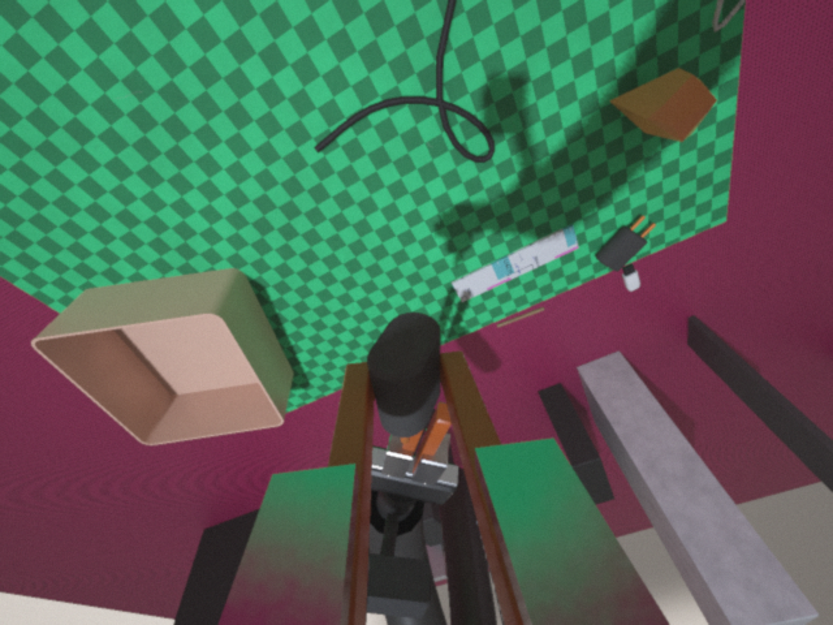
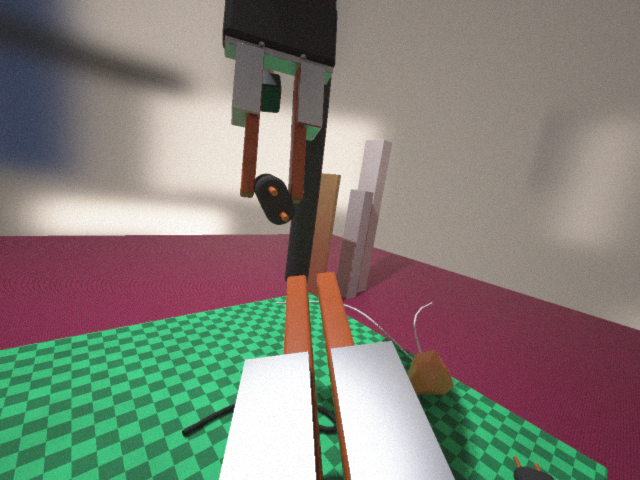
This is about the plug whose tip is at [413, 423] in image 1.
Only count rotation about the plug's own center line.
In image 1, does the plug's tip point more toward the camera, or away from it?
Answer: away
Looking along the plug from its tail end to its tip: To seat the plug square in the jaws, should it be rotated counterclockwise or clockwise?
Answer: counterclockwise
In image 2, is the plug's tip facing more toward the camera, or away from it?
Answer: toward
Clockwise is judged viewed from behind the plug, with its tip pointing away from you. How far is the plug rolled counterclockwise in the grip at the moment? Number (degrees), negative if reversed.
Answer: -30
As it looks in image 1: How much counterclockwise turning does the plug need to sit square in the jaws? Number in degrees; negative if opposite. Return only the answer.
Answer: 30
